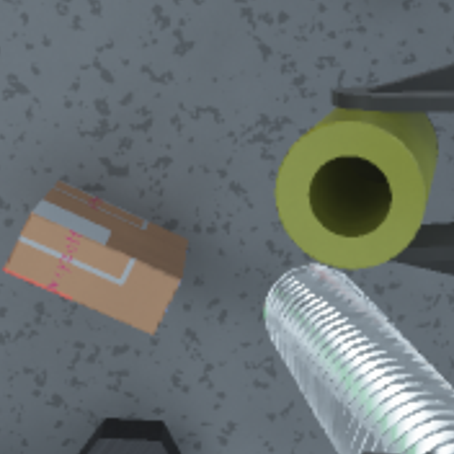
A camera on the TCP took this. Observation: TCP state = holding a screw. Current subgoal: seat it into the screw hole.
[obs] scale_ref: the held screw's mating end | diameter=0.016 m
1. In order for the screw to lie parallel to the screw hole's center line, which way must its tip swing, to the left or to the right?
Right
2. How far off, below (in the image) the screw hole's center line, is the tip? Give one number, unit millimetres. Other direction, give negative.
9
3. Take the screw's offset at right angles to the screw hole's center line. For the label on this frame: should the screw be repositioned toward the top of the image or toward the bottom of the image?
Top
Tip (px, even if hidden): (311, 309)
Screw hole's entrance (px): (350, 196)
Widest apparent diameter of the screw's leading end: 89 px
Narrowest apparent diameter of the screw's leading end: 82 px
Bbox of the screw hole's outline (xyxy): [309, 155, 391, 237]
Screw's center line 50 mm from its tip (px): (397, 424)
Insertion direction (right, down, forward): [0.00, -0.29, 0.96]
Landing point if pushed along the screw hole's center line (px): (346, 242)
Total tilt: 20.8 degrees
